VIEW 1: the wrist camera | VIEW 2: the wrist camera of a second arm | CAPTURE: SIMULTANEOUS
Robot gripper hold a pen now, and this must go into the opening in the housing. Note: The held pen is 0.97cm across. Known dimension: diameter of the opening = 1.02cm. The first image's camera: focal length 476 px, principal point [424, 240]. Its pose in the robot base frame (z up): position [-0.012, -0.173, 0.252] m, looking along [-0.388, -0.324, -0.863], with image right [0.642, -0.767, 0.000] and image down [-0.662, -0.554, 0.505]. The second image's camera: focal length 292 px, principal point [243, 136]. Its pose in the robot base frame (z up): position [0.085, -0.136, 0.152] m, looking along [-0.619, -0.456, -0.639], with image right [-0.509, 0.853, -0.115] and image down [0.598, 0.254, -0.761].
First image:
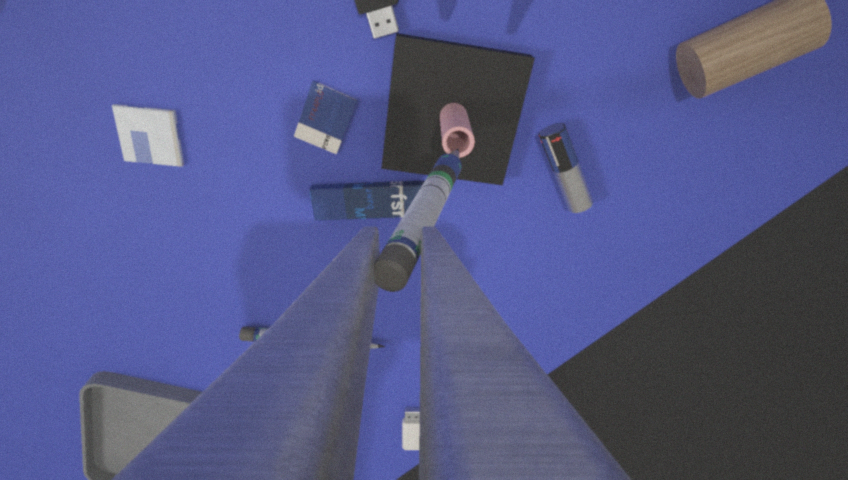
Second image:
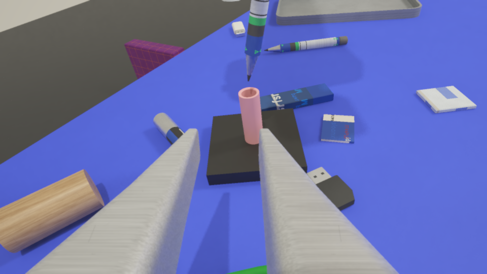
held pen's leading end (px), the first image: [457, 149]
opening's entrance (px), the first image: [458, 142]
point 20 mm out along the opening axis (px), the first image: [461, 158]
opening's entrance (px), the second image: [248, 92]
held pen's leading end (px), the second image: [248, 81]
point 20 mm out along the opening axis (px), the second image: [245, 65]
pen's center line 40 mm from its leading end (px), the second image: [257, 17]
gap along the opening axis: 0.8 cm
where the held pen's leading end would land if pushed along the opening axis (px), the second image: [249, 92]
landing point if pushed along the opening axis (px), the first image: [456, 142]

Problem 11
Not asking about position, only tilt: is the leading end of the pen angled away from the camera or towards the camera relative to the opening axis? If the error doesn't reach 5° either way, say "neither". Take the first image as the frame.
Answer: neither

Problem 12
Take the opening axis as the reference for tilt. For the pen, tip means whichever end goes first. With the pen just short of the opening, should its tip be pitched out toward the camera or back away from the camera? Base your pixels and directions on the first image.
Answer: Out toward the camera

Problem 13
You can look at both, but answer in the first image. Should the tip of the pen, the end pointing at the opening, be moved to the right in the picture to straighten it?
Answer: No

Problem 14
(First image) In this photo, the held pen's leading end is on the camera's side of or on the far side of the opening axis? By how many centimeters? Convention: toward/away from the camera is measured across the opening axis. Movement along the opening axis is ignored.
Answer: 0.0 cm

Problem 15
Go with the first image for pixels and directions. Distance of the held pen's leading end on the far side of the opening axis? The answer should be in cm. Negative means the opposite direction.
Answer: 0.0

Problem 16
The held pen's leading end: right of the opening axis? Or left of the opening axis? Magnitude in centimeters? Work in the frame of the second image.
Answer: right, 0.1 cm

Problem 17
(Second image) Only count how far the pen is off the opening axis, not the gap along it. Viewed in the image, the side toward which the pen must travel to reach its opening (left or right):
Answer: Left

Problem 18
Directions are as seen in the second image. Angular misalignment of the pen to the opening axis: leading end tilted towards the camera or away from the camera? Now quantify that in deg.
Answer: towards, 1°
